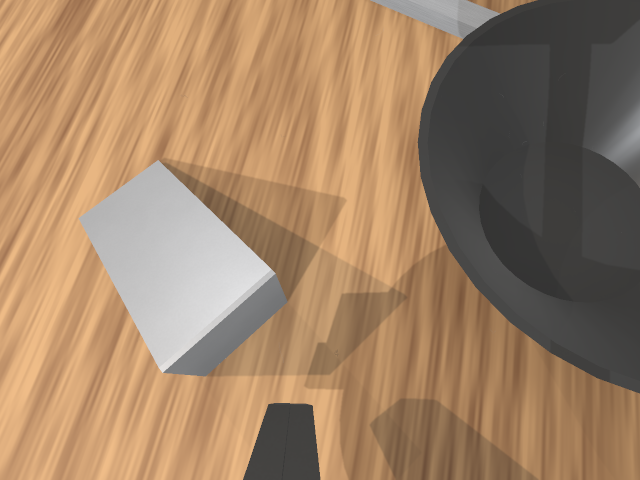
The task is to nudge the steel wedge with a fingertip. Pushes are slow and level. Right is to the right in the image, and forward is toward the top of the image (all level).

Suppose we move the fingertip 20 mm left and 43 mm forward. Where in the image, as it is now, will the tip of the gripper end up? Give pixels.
(239, 283)

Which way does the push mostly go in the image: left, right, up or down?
up

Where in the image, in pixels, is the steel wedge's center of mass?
(188, 272)

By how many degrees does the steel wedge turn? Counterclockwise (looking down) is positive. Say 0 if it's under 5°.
9
